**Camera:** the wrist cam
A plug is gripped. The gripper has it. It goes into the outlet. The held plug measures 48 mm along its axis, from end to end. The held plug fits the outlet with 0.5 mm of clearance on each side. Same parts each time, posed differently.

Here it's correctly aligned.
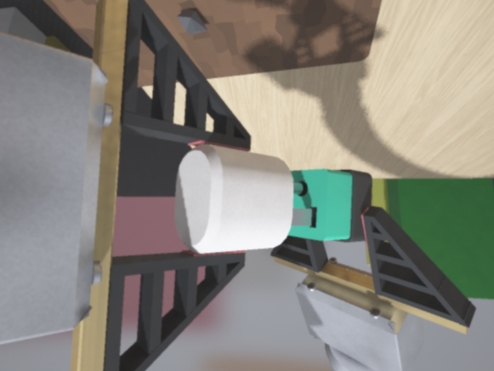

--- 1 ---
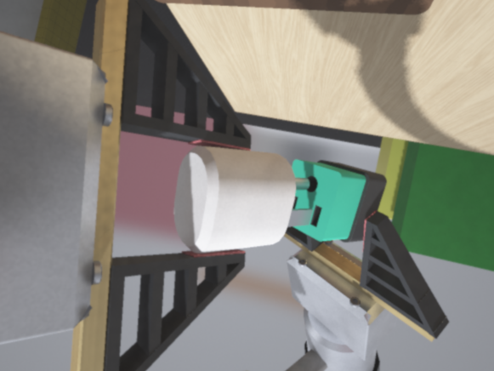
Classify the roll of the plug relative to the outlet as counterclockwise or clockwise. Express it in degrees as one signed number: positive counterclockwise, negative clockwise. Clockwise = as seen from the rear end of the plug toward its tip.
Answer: -2.2

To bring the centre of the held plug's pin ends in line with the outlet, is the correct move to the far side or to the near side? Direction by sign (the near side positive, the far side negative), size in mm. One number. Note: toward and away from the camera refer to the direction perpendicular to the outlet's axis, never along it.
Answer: 0.4

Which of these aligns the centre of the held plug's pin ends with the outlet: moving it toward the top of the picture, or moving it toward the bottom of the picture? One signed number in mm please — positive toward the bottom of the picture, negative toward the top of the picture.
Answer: 0.0

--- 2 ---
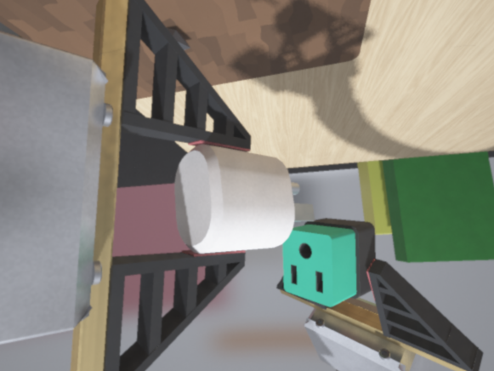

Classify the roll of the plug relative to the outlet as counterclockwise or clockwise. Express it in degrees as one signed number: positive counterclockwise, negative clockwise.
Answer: 14.5

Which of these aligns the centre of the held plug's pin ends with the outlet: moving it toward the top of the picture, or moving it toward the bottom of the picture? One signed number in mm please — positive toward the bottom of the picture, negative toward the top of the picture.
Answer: 24.5

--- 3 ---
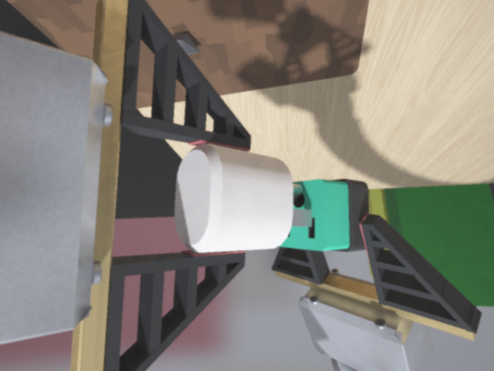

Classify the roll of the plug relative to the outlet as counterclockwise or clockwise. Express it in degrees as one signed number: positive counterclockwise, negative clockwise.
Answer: -1.1

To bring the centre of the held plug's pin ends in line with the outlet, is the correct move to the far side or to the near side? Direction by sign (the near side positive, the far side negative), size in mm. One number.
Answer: -0.9

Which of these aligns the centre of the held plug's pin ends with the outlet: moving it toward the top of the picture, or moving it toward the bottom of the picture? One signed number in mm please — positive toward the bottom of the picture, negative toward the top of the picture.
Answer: 3.9

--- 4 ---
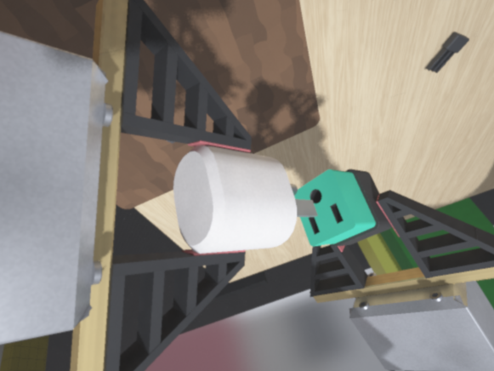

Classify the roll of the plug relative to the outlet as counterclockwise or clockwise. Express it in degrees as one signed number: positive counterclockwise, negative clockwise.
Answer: -1.2

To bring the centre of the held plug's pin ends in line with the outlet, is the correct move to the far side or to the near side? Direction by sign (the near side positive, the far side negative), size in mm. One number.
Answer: -1.4

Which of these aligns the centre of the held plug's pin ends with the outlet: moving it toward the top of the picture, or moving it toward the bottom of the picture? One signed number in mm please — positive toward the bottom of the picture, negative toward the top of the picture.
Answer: 2.1
